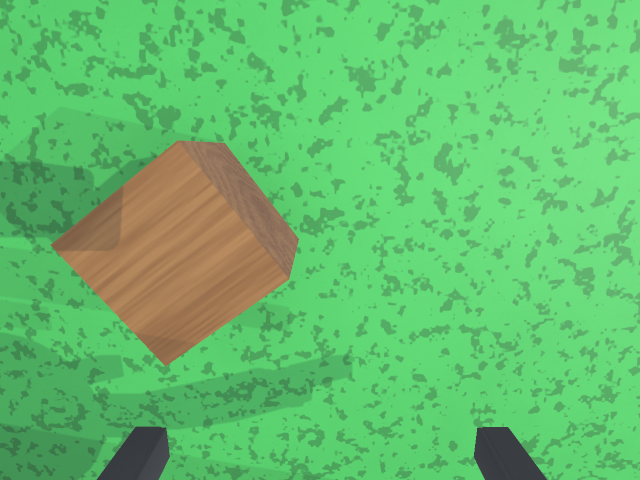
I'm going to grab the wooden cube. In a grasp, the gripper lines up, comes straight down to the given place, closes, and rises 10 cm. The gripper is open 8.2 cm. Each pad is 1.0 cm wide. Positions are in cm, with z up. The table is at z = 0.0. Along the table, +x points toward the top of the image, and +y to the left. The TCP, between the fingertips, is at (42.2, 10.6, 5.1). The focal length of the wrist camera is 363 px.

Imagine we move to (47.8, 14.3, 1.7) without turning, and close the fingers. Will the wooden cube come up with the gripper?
Yes.

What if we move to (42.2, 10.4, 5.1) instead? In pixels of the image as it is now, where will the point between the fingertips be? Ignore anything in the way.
(328, 441)

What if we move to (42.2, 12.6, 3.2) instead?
(257, 395)

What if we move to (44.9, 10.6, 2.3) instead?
(321, 307)

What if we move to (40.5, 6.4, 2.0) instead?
(438, 415)

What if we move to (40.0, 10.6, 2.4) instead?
(320, 435)
